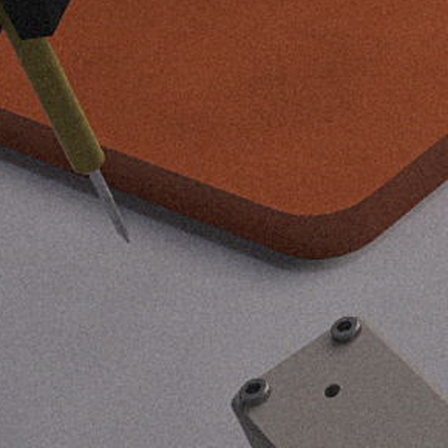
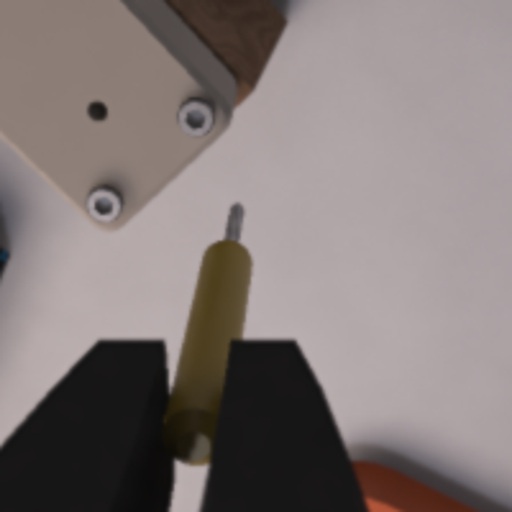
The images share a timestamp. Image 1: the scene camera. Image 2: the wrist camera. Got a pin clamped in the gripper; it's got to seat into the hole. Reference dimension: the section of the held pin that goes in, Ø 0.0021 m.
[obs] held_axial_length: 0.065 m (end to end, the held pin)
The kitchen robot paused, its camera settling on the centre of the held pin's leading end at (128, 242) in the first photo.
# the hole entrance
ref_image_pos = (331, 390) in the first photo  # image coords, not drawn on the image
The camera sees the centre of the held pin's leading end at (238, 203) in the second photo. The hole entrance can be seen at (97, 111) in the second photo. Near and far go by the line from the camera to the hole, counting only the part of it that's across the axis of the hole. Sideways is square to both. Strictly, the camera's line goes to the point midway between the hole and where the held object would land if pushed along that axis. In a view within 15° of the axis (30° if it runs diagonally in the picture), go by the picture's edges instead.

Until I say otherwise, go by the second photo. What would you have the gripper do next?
Move the pin 25 mm to the left and 11 mm away from the viewer. Then slide it straight in.
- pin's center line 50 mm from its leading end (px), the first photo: (31, 47)
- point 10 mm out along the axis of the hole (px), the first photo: (316, 358)
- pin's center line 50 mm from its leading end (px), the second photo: (207, 371)
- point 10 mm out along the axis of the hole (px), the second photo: (88, 127)
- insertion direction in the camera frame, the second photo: [0.00, -0.52, 0.85]
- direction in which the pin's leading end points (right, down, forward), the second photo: [0.01, -0.53, 0.85]
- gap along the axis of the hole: 47 mm
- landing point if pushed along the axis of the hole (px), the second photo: (254, 108)
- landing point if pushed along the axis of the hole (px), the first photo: (210, 403)
